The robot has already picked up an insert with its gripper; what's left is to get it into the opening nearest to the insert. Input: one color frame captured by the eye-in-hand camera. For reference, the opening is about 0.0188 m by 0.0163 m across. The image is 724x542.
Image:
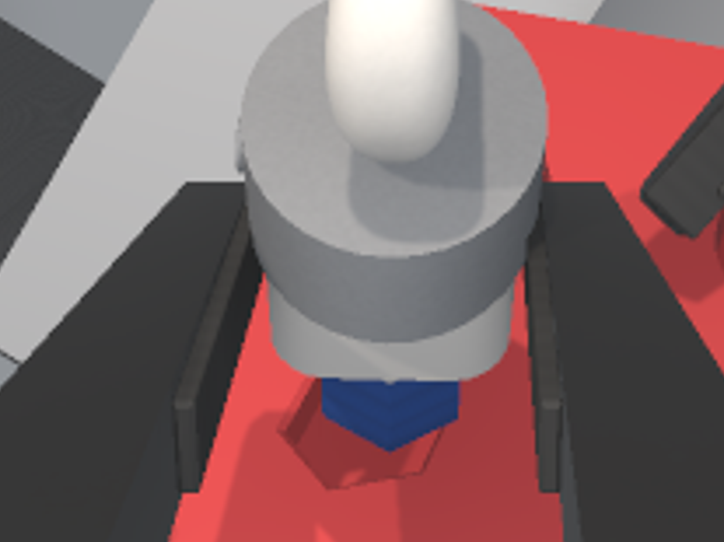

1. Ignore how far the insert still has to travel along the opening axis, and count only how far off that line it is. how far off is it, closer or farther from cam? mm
closer, 1.2 mm
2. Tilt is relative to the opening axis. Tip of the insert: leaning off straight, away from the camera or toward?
Away
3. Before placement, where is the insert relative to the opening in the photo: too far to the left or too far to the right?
It's too far to the right.
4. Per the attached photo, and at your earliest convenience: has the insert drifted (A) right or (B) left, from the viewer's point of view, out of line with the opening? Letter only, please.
A
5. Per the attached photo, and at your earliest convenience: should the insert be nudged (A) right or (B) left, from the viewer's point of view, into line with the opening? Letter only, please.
B
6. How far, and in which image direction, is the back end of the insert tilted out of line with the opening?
7° to the right
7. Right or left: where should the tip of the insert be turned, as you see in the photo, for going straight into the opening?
right
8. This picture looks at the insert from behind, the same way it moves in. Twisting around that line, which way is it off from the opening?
Counterclockwise.
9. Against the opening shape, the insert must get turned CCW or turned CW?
CW
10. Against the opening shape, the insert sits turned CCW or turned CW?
CCW
